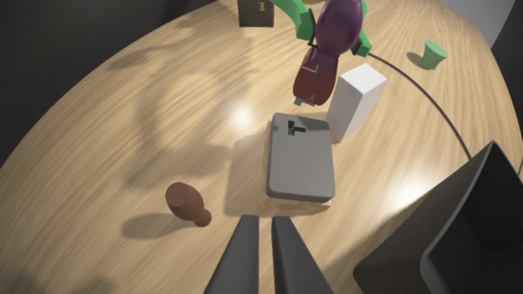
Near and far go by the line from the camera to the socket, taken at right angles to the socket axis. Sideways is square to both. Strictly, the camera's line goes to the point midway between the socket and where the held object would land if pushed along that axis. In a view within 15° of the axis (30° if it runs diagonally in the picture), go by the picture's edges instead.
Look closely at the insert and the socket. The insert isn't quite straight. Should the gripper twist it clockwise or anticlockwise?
anticlockwise
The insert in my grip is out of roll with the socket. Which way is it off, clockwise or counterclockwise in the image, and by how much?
Clockwise, by 15°.
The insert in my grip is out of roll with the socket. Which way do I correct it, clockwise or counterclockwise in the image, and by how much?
Counterclockwise, by 15°.
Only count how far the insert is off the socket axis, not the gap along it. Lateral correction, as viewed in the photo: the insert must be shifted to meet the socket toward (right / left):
Right
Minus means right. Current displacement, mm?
3.1 mm
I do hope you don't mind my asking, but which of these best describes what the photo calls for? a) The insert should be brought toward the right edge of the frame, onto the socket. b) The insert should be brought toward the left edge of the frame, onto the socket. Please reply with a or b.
a
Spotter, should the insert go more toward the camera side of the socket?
Yes
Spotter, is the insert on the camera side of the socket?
No
